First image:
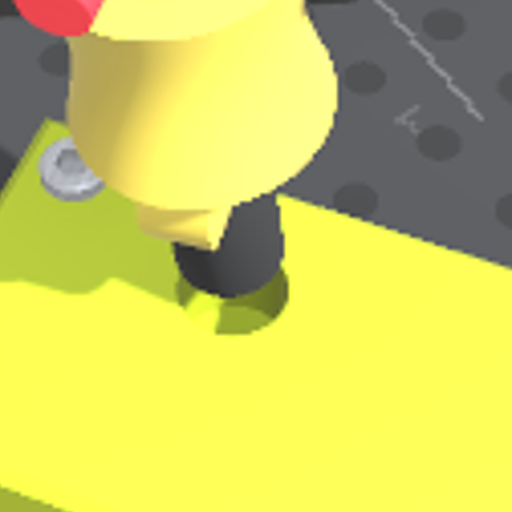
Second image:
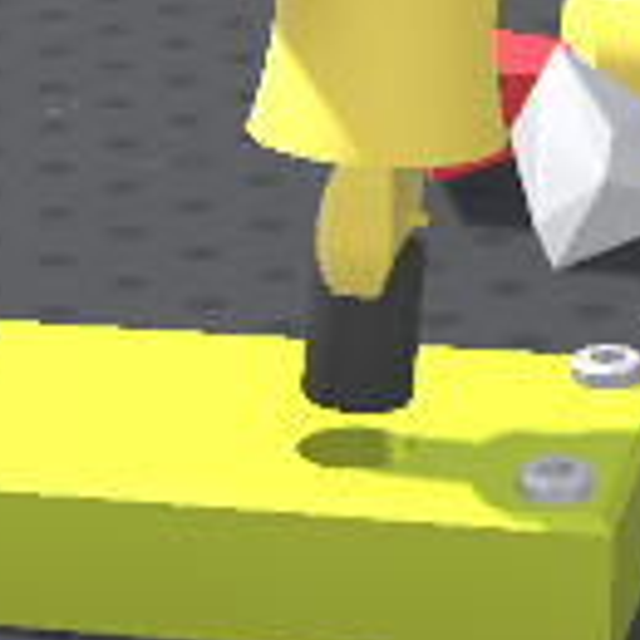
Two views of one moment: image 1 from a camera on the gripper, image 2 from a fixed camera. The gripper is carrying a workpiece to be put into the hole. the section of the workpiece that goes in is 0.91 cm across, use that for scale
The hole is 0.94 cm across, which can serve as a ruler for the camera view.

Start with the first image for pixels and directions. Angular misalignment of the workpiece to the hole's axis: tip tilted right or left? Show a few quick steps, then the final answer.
Tip at (230, 253)
30 mm back along its center line: (187, 29)
If it were straight, that would be at (226, 14)
The difference has a component of 39.6 px left
At about 14.04 px/mm, that's 39.6 / 14.04 = 2.8 mm
Its tail end leans asin(2.8 / 30) = 5° that way, so its tip points right
Answer: right

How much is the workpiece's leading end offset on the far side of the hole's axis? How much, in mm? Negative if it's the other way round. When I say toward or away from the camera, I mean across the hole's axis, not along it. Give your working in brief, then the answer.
The first image: tip at (230, 253), hole at (232, 287)
The second image: tip at (356, 396), hole at (355, 446)
Let g be the gap along the axis, d the offset away from the first image's camera, and s the offset to the right in the first image
s ≈ -0.1 mm
In the first image it looks 2.9 mm out along the axis: 0.56 g + 0.83 d = 2.9
In the second image it looks 4.0 mm out along the axis: 0.92 g - 0.38 d - 0.07 s = 4.0
Solving: g = 4.5 mm, d = 0.4 mm
Answer: 0.4

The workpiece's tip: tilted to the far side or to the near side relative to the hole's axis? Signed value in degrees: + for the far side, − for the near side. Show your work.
Tip at (230, 253)
30 mm back along its center line: (187, 29)
If it were straight, that would be at (226, 14)
The difference has a component of 12.5 px to the near side
At about 10.54 px/mm, that's 12.5 / 10.54 = 1.2 mm
Its tail end leans asin(1.2 / 30) = 2° that way, so its tip points to the far side
Answer: 2

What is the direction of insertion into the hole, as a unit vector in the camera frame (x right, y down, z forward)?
[0.04, 0.61, 0.79]

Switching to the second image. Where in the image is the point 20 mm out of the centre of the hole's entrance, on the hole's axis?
(351, 211)

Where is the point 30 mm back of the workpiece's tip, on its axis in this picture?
(384, 27)

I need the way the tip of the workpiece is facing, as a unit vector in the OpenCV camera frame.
[-0.03, 0.91, 0.41]

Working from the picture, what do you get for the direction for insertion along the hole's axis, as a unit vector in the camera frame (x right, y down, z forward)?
[0.06, 0.89, 0.45]

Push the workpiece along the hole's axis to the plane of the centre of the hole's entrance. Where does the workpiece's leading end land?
(357, 448)

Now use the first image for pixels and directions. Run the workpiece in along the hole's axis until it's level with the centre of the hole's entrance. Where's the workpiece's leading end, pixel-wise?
(231, 283)
